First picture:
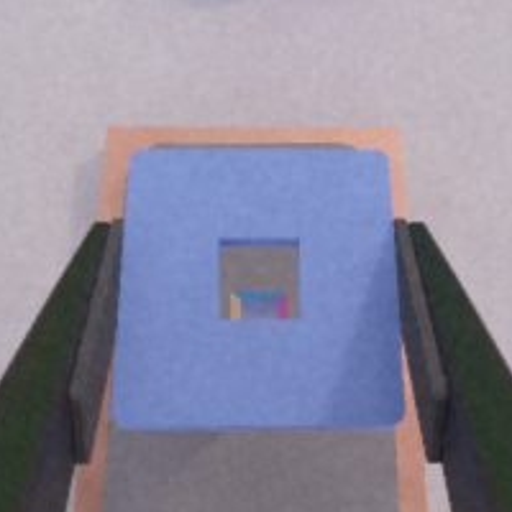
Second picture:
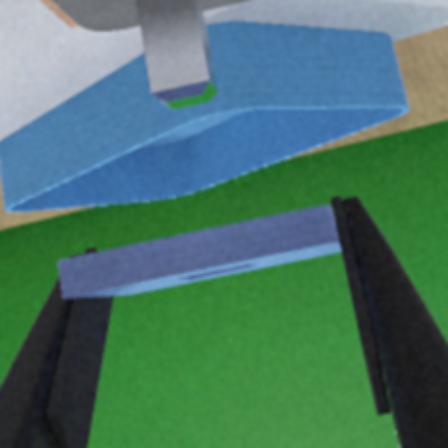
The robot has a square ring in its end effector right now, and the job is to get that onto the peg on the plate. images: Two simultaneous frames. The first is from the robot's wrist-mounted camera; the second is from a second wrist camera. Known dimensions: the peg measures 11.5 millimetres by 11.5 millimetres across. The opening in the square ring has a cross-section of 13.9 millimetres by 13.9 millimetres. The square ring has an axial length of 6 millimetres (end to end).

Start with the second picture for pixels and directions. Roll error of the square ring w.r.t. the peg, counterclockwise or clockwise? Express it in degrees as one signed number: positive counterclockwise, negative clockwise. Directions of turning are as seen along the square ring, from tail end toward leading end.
0.0
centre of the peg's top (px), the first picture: (258, 318)
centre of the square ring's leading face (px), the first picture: (259, 286)
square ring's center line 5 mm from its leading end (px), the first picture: (259, 279)
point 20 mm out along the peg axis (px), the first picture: (259, 294)
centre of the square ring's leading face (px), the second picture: (212, 239)
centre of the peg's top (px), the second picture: (187, 102)
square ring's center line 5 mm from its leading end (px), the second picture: (217, 265)
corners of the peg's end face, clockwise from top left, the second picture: (165, 102), (203, 94), (209, 101), (173, 109)
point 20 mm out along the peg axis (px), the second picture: (206, 202)
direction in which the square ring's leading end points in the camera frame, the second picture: [-0.19, -0.94, 0.27]
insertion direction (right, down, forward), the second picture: [-0.19, -0.94, 0.27]
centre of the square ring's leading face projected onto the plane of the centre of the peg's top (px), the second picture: (187, 102)
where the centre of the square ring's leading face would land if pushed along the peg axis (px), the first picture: (259, 319)
